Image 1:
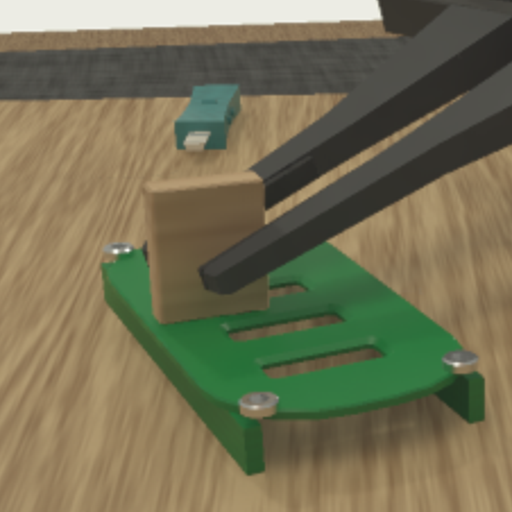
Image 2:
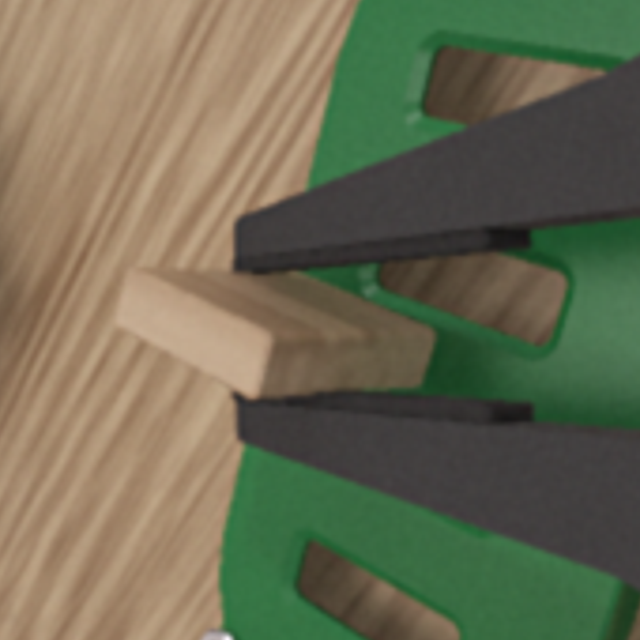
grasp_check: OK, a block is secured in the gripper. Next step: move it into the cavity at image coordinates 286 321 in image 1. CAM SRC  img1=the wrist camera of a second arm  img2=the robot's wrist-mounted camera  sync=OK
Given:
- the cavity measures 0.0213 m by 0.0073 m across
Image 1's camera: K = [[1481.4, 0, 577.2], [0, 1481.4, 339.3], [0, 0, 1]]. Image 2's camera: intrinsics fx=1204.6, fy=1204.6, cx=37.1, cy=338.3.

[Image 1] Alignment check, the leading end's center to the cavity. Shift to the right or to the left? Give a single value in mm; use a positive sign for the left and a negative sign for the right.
-13.3

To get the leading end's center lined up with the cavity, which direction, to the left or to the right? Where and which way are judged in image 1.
Right

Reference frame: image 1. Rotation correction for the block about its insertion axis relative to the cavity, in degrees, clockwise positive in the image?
-2

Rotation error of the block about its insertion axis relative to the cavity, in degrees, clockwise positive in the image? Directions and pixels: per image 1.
+2

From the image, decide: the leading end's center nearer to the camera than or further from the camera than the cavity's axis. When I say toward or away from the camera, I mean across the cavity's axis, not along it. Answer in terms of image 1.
Further

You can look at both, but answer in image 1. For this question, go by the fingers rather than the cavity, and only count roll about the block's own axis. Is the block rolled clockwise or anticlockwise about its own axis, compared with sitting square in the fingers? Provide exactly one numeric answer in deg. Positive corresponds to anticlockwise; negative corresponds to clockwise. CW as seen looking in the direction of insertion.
-21
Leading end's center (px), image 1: (211, 312)
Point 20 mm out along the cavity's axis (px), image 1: (279, 217)
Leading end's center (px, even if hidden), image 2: (353, 326)
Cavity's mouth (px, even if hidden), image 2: (410, 452)
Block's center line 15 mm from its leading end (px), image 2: (259, 328)
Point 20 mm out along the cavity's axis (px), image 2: (278, 467)
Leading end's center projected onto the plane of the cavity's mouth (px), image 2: (355, 326)
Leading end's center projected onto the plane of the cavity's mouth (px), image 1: (212, 314)
